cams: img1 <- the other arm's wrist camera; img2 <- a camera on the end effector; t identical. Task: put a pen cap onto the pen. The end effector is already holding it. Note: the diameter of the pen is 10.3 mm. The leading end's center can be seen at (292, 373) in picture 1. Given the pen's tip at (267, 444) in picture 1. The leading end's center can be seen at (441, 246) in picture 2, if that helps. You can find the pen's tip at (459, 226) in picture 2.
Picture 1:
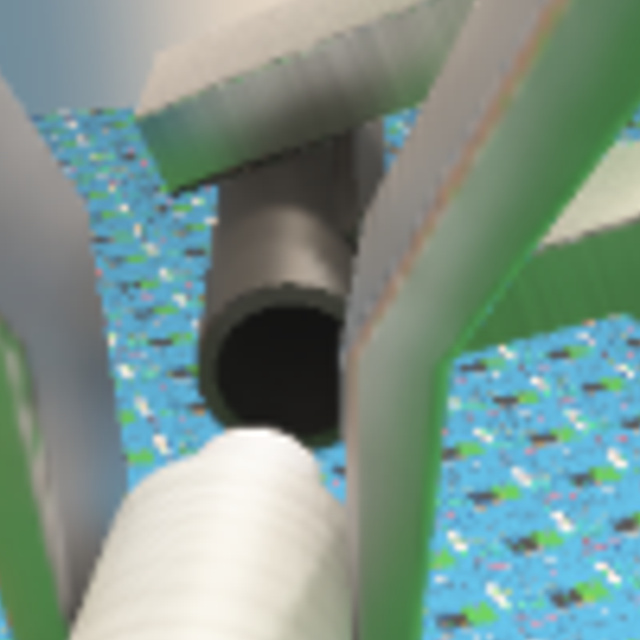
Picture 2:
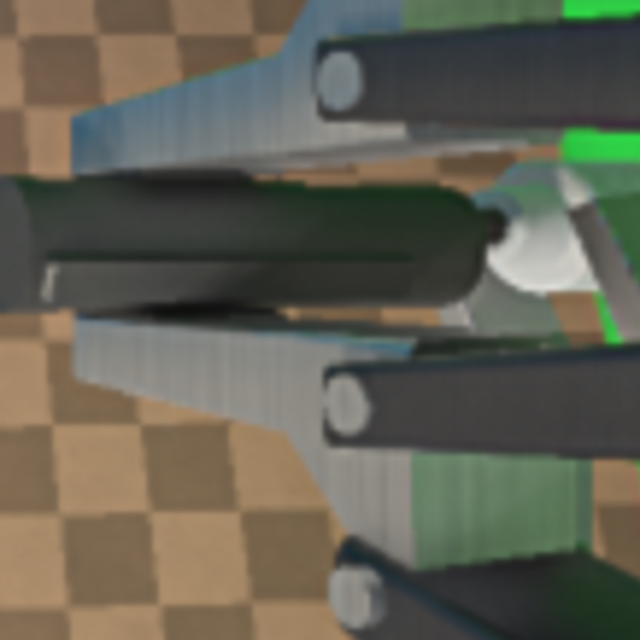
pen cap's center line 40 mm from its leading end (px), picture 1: (297, 180)
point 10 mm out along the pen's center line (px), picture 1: (285, 373)
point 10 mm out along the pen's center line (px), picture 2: (397, 227)
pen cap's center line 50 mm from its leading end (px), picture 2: (47, 244)
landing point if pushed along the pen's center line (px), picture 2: (474, 245)
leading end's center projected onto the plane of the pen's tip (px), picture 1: (282, 411)
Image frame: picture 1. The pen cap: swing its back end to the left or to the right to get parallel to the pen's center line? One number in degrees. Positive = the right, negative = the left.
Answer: 5
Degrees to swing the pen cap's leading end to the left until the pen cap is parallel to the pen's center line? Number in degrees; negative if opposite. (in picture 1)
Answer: 5
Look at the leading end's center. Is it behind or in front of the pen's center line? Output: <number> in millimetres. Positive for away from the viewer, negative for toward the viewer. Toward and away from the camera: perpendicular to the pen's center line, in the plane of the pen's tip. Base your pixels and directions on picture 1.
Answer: -3.0
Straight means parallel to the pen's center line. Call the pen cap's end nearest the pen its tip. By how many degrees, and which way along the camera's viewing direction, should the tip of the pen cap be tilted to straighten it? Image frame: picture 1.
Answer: 5° away from the camera
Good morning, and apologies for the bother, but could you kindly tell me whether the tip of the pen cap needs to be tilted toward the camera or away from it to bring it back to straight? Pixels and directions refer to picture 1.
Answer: Away
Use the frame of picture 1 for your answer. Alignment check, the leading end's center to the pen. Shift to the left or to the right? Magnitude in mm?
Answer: left, 0.4 mm
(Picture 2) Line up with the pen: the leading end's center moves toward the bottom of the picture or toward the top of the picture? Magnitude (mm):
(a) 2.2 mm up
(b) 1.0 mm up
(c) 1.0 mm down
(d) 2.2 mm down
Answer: a
